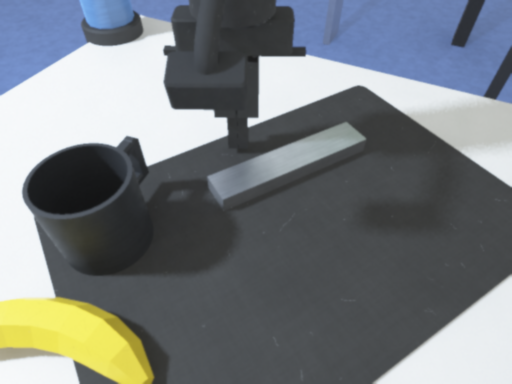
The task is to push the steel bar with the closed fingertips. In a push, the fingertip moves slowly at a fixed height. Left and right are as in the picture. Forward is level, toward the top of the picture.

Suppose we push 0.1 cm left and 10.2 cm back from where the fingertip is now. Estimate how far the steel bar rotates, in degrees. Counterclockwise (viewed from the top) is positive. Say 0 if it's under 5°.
29
